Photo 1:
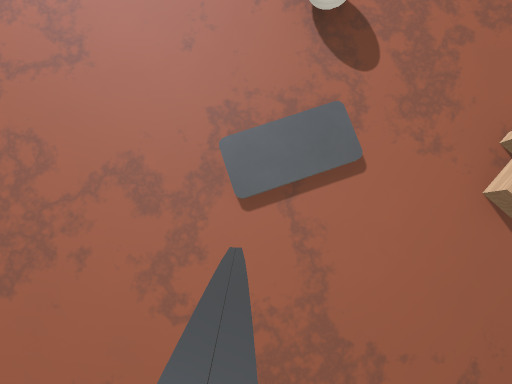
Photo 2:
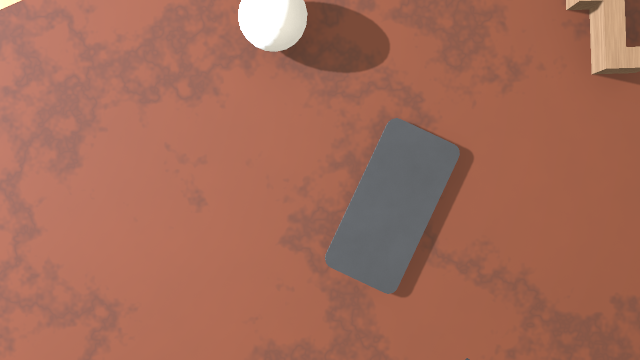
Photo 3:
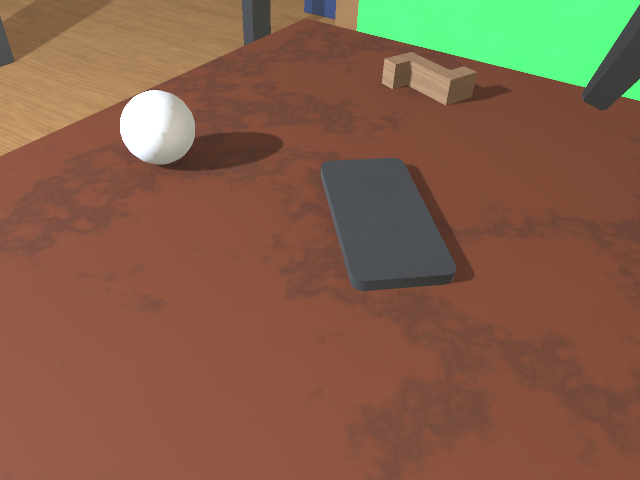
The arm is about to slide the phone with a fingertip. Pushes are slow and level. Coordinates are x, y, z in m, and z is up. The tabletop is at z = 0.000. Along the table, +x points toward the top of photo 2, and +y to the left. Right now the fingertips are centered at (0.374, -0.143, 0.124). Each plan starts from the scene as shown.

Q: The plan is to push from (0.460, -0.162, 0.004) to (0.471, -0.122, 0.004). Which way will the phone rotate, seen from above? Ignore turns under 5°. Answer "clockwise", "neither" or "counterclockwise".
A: neither

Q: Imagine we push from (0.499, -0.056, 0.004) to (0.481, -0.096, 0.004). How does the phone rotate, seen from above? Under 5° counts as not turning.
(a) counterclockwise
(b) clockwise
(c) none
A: c

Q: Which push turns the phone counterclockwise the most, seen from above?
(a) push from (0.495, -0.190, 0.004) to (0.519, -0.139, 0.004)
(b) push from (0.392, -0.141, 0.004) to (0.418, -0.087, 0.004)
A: (a)

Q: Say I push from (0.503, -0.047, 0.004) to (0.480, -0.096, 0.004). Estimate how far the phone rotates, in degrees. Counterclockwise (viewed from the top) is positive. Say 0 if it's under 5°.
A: 0

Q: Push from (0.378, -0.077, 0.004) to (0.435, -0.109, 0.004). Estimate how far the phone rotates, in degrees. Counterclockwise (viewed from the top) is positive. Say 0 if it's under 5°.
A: 7

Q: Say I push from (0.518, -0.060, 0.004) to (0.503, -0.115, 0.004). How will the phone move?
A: It slides, and turns clockwise by about 25° (seen from above).

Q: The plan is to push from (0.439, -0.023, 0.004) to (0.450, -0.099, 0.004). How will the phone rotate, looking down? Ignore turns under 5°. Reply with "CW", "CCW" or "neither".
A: CCW

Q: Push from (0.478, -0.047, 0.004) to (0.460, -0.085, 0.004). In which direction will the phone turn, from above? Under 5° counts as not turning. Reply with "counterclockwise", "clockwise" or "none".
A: counterclockwise

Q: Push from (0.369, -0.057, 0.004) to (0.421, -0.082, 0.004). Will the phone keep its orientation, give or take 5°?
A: Yes
